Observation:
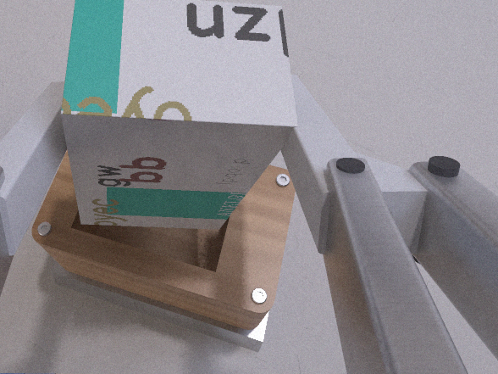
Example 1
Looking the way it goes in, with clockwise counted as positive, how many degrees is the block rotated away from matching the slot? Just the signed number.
-17
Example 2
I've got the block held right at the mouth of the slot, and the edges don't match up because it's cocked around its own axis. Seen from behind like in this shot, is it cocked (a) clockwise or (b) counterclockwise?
b
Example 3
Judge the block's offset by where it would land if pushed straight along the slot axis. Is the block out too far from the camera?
Yes
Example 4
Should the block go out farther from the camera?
No
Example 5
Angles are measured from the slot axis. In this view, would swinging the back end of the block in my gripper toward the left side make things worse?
No
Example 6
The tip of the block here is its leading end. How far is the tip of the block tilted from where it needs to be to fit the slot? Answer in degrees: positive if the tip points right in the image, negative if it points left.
-9°
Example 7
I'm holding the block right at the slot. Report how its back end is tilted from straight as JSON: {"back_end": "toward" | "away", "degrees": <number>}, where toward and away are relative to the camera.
{"back_end": "toward", "degrees": 5}
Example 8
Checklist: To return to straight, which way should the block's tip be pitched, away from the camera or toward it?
The tip should be pitched 5° toward the camera.
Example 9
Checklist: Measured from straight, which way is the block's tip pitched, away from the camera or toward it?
The tip is pitched 5° away from the camera.
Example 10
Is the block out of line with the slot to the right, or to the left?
left
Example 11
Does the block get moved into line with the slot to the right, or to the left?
right
